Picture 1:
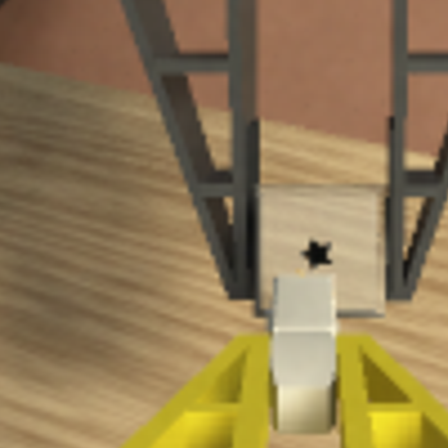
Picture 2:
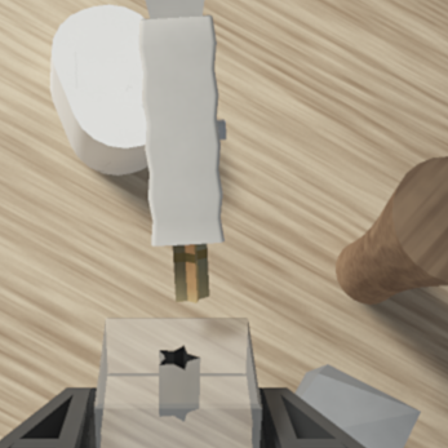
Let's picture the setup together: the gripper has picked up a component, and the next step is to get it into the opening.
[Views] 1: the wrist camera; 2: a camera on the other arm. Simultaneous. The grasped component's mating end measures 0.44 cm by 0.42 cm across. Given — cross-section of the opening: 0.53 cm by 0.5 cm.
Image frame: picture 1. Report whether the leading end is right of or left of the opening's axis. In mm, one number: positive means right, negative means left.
-1.7
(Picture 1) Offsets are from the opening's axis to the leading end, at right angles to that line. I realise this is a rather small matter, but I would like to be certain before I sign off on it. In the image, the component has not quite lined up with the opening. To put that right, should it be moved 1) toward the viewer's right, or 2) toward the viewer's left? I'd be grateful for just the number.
1
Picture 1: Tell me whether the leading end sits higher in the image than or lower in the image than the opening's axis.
lower
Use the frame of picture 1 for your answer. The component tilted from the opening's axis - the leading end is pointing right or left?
left
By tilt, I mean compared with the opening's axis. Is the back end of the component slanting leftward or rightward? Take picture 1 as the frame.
It slants rightward.
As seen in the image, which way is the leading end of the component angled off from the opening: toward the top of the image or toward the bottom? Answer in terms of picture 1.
top
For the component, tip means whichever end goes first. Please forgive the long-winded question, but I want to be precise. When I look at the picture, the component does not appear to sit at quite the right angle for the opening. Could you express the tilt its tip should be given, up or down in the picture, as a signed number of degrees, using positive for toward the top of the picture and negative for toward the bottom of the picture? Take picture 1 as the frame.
-12°
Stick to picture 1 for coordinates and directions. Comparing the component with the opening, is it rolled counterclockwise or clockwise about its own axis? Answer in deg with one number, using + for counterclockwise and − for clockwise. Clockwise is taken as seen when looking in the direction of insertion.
0
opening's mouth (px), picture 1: (316, 254)
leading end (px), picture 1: (303, 282)
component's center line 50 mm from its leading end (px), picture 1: (303, 393)
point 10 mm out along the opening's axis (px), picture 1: (313, 256)
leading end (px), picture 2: (190, 297)
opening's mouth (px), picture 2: (177, 357)
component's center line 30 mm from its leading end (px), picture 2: (177, 46)
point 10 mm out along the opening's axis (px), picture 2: (177, 286)
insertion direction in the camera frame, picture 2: [0.00, 0.88, 0.47]
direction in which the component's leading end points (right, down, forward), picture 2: [0.06, 0.96, 0.28]
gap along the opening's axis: 5.9 mm
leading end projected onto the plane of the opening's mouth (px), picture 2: (190, 338)
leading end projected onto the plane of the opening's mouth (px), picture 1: (305, 281)
